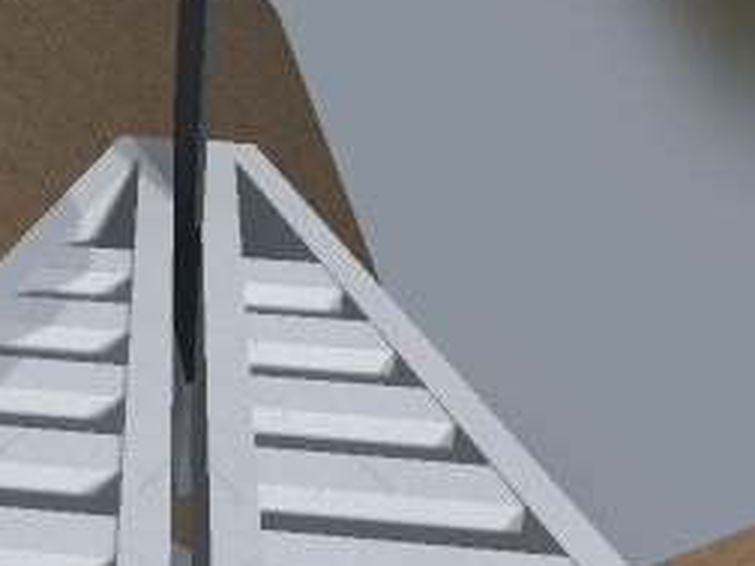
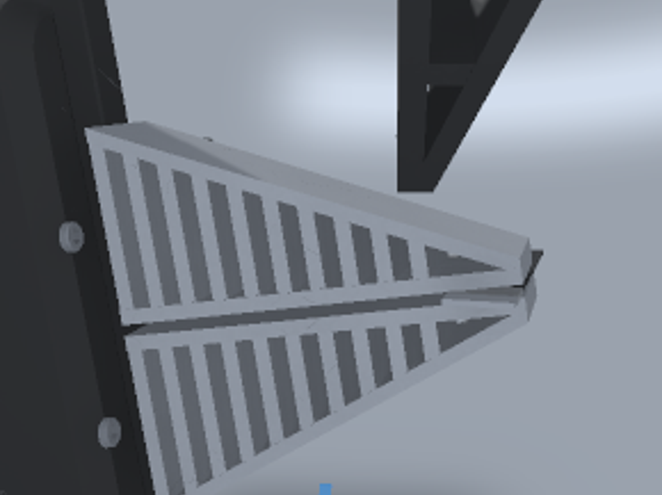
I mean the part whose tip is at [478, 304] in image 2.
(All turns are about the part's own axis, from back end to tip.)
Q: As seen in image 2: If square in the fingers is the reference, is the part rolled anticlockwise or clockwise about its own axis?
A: clockwise
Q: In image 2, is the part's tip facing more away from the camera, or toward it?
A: toward
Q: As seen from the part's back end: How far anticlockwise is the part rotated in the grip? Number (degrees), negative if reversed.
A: 8
